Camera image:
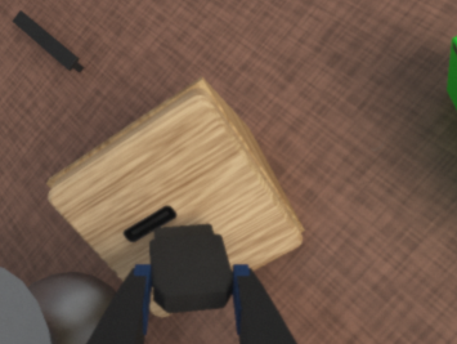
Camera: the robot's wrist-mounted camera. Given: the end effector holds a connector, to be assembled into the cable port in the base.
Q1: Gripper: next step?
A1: Swing the connector's tail end 8° to the left and 5° toward the viewer, pivoting on its tip. Roll it 34° anticlockwise, as seen from its tail end. Shift the connector 13.6 mm to the left and 4.4 mm away from the viewer. Then guide it straight in.

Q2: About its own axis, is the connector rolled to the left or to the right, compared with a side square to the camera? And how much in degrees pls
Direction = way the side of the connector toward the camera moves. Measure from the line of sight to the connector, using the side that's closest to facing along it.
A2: 8° right
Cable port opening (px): x=149, y=224
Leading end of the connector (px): x=183, y=230
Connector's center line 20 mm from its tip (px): x=189, y=265
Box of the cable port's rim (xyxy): [124, 206, 175, 241]
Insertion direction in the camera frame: [0.00, -0.44, 0.90]
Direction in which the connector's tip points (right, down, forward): [-0.13, -0.53, 0.84]
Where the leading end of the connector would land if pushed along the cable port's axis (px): x=183, y=217
